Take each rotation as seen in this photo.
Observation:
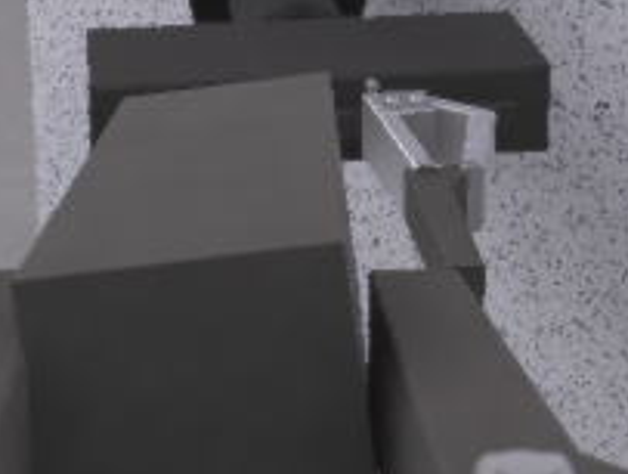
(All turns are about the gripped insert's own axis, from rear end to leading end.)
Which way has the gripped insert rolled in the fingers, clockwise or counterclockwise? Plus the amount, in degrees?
Counterclockwise, 8°
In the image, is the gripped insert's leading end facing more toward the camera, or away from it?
Away
